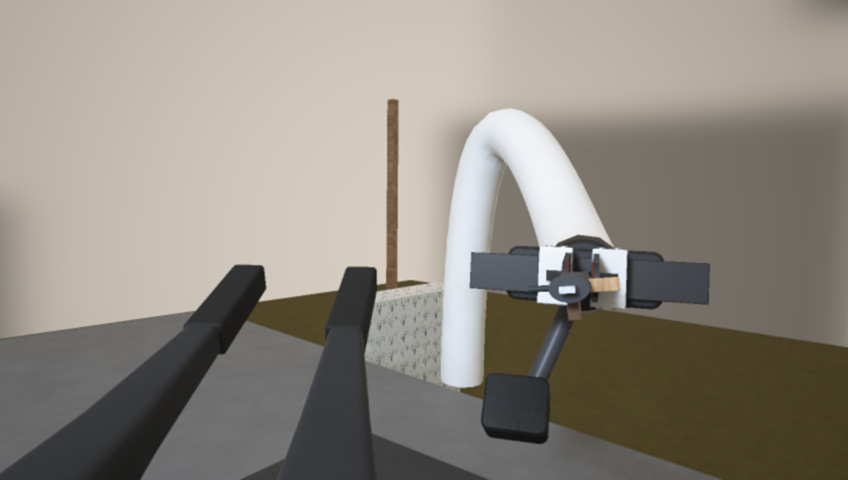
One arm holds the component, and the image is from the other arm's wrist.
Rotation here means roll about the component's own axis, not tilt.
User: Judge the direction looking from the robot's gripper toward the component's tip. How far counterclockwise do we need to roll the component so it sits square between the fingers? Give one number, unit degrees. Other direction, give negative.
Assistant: 8

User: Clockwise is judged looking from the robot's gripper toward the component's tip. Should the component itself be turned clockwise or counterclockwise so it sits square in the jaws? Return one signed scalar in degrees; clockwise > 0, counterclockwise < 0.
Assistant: -8

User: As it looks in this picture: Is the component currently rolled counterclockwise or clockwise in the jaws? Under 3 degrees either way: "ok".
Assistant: counterclockwise

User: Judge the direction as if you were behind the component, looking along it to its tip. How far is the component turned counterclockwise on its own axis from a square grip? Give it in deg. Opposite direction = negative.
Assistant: -8

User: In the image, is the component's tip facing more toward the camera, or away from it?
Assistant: toward
